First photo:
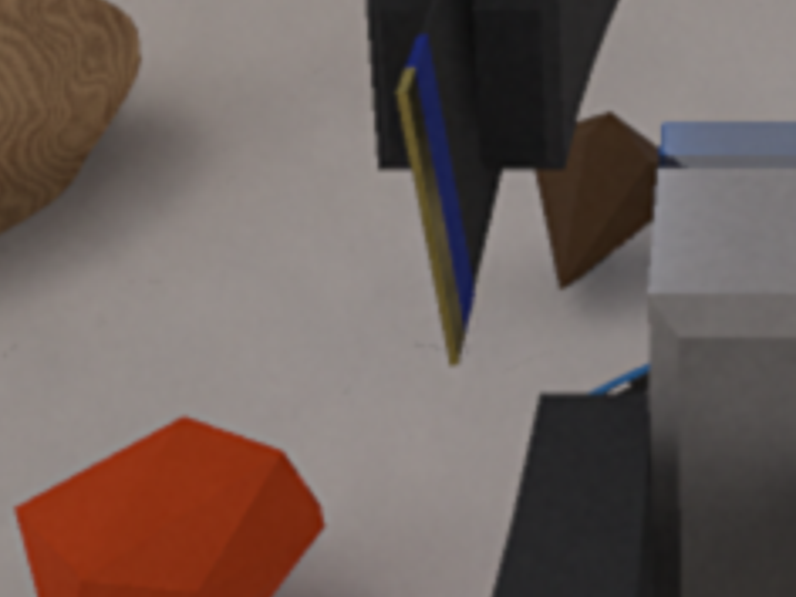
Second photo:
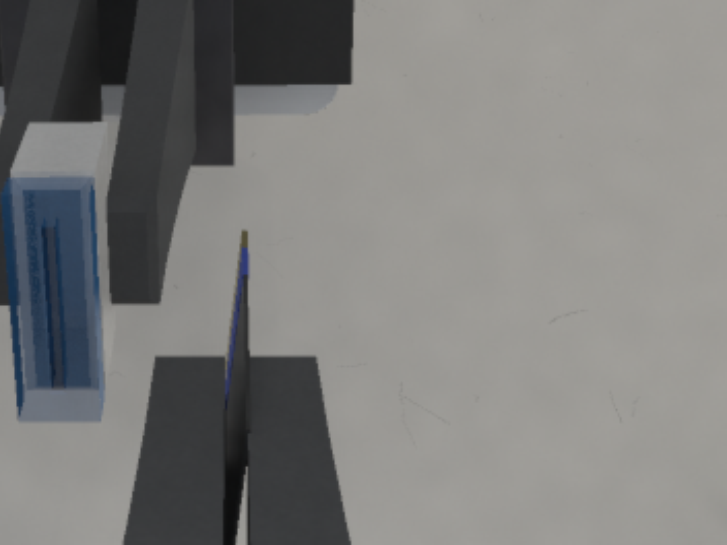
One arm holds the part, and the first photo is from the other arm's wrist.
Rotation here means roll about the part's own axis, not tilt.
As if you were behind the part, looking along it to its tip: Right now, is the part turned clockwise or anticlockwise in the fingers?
Clockwise
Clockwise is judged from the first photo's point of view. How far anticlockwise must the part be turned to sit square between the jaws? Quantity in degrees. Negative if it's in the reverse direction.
-6.5
